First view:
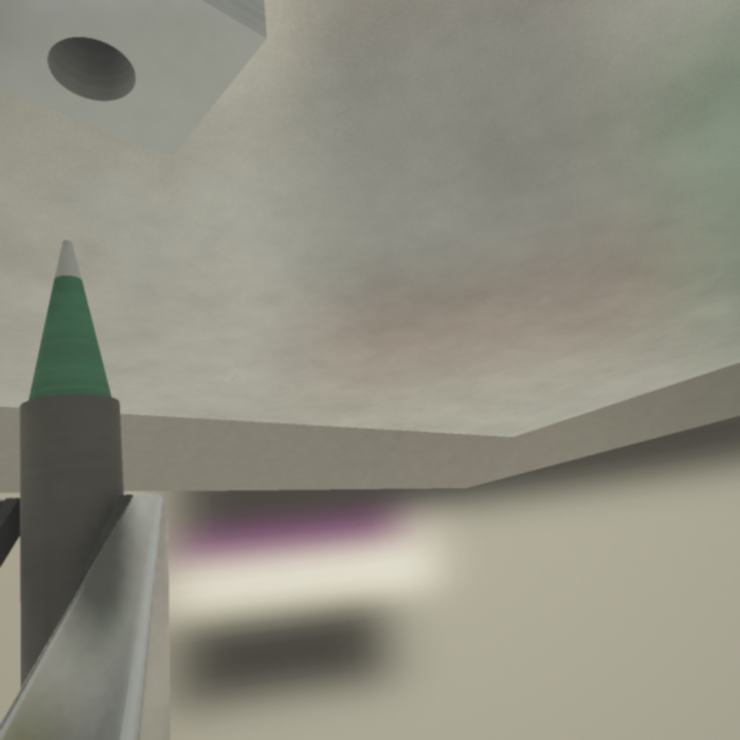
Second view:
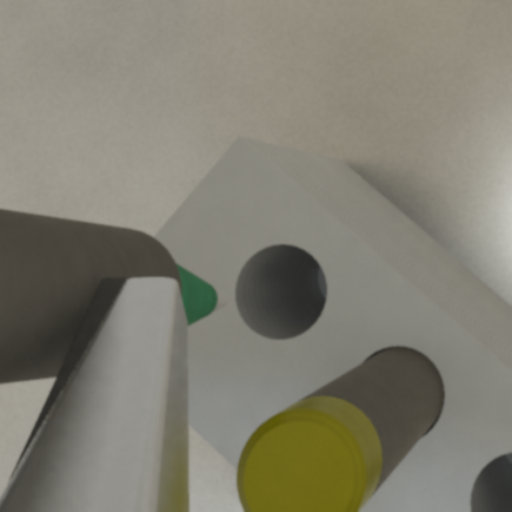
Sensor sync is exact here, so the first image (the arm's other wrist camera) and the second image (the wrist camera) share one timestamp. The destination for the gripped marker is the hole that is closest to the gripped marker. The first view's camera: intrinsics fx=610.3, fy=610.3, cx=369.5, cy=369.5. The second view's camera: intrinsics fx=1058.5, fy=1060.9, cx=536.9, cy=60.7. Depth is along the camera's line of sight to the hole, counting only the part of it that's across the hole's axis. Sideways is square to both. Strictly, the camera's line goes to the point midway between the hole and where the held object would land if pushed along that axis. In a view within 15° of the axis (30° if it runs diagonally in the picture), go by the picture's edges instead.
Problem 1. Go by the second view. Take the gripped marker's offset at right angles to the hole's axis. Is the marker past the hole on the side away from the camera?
No

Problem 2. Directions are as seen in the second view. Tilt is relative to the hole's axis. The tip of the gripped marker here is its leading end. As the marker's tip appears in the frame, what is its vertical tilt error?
Tip tilted down

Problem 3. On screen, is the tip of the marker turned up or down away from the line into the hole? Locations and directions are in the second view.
down

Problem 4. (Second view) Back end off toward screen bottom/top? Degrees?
Toward screen top, 4.9°
